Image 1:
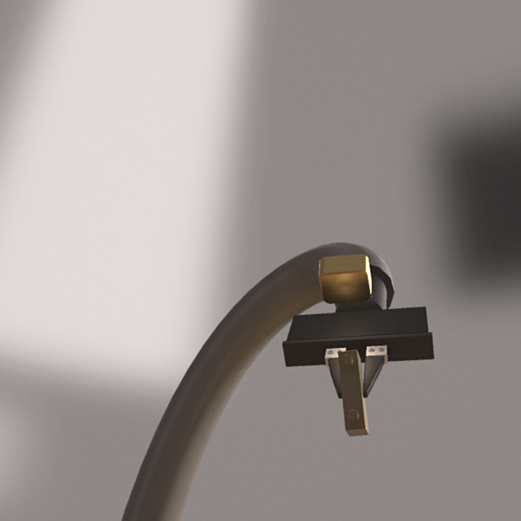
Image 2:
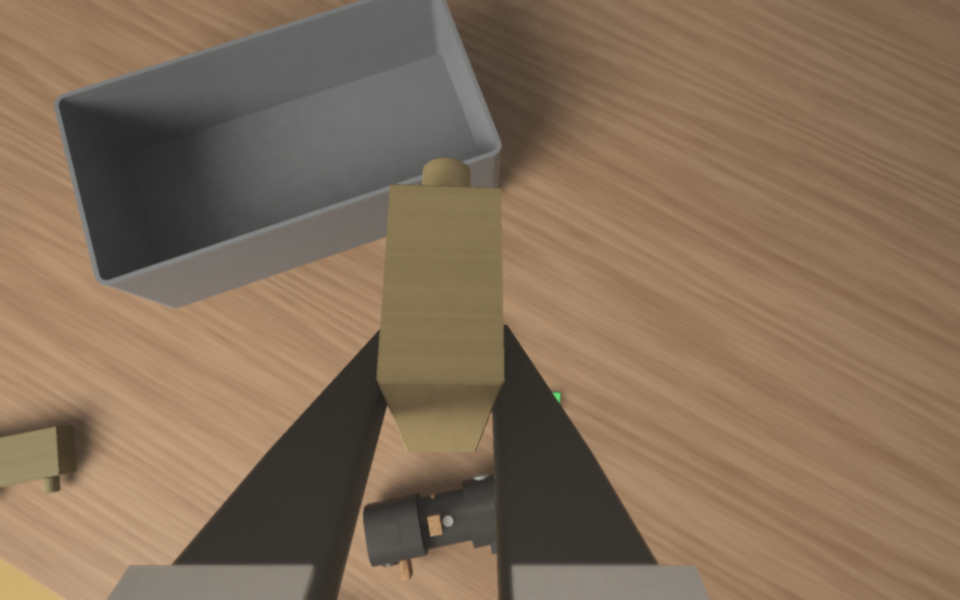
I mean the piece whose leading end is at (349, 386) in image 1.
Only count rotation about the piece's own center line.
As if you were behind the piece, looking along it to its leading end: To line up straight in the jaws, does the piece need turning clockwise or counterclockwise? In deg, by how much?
counterclockwise, 3.5 deg
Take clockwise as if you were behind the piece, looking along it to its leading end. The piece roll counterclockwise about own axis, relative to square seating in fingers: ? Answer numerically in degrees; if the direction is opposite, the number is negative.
-3.5
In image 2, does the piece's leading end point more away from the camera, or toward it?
away
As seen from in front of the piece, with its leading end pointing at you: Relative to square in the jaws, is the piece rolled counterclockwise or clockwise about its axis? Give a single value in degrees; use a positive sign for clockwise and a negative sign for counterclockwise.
-3.5
